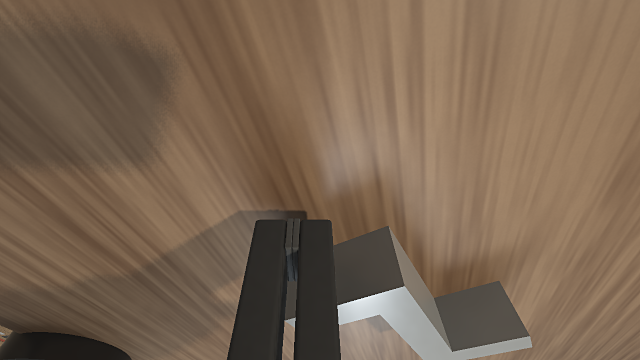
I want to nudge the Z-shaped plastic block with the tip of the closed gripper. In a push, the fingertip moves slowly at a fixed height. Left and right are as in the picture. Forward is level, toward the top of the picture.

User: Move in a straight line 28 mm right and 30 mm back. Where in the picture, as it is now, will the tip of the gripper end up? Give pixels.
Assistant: [354, 273]

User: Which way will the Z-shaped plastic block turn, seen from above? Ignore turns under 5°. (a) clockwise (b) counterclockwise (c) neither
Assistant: c
